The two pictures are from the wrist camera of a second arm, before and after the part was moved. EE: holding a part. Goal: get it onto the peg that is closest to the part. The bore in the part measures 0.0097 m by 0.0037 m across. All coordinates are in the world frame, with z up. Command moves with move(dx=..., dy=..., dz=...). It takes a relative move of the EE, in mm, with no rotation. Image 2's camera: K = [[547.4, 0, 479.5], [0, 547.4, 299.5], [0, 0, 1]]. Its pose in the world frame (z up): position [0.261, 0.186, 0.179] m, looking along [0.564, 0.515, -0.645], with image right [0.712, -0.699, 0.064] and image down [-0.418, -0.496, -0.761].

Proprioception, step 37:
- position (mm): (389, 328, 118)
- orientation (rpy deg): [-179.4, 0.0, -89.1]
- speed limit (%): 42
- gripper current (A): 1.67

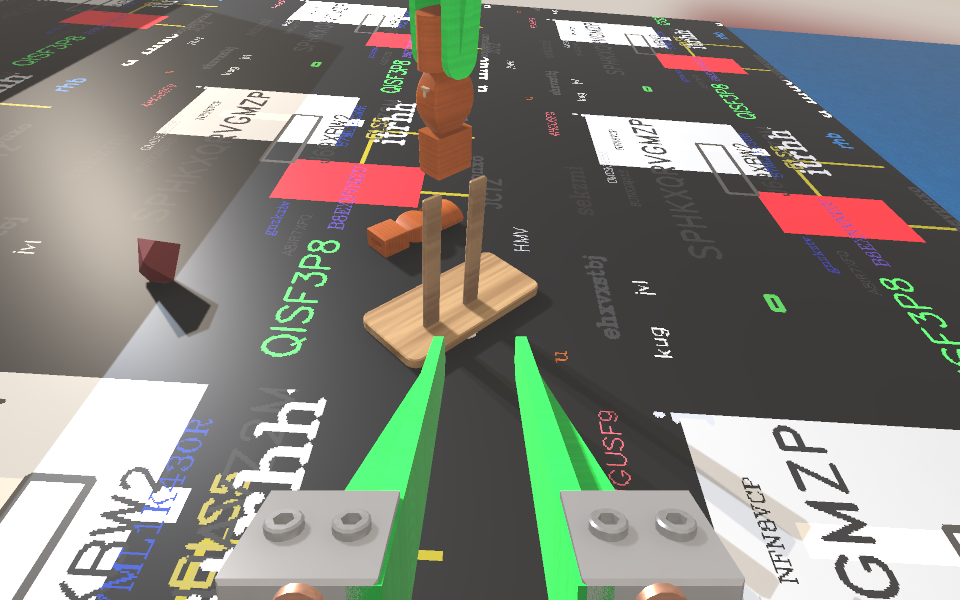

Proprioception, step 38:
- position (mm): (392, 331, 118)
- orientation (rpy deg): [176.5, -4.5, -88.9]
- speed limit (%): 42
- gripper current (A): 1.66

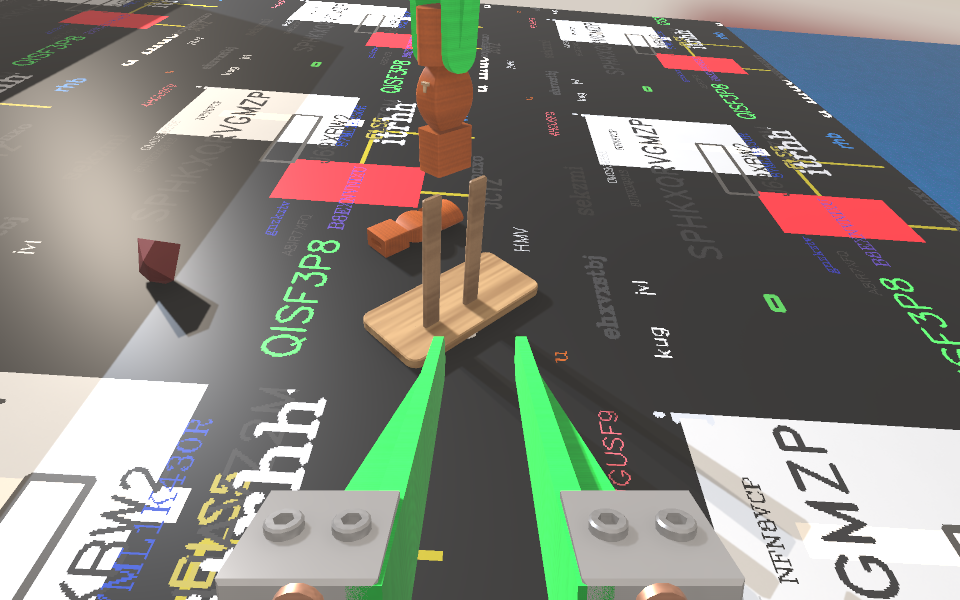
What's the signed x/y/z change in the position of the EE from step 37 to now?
(3, 3, 0)
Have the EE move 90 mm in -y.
move(dx=0, dy=-90, dz=0)
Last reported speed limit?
42%
